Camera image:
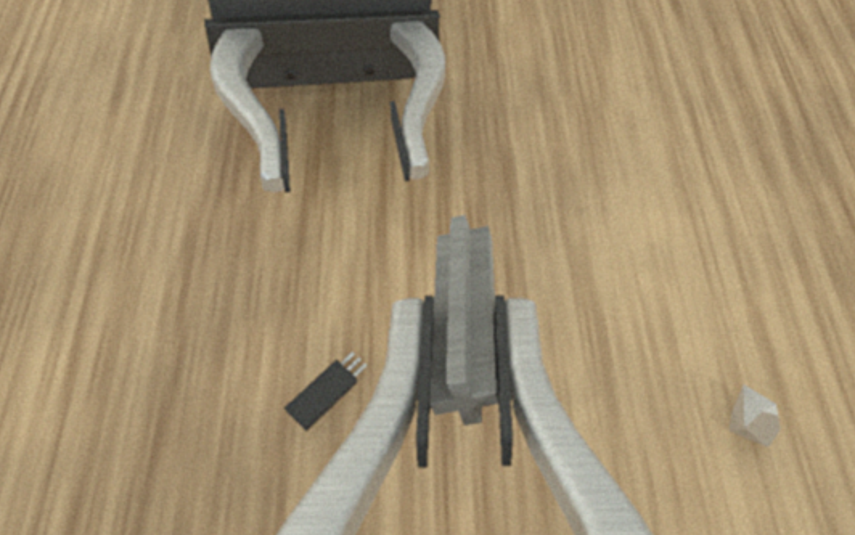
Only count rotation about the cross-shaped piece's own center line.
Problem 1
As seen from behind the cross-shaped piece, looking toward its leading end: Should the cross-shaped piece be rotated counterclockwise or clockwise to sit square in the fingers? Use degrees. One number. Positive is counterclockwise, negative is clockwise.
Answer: -14

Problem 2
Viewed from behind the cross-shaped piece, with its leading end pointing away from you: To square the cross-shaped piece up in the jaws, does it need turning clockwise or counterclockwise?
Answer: clockwise
